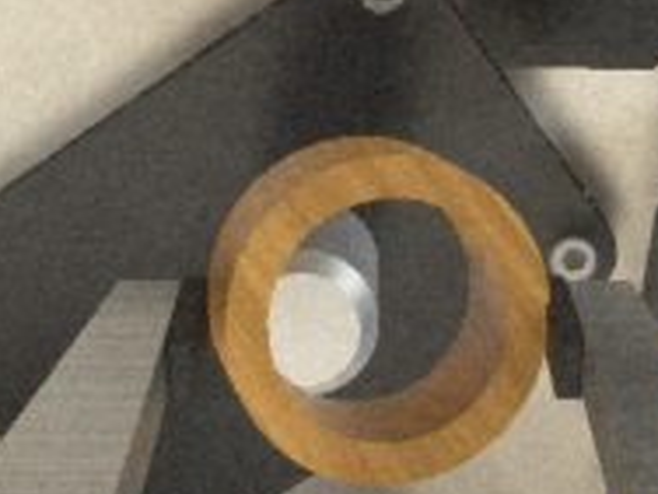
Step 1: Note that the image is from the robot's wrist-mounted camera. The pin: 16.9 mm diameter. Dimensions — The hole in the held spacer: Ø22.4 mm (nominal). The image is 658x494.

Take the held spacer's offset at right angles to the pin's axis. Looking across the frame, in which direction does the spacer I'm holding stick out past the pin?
To the right.
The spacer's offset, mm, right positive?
5.8 mm
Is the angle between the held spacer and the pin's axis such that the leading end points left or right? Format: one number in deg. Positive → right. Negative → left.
-11.2
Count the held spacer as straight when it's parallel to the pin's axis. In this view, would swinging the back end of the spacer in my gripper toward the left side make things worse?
No
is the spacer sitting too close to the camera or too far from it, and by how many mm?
too close to the camera, 11.4 mm
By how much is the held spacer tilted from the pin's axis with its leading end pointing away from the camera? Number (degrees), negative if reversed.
9.3
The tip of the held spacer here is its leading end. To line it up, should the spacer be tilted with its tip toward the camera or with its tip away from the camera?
Tilt it 9.3° with its tip toward the camera.
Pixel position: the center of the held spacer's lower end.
(359, 288)
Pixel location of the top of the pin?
(300, 330)
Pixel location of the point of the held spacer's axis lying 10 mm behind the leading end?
(381, 310)
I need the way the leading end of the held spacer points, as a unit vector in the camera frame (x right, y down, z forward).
[-0.20, -0.03, 0.98]
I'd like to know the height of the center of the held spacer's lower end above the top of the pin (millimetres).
17.1 mm
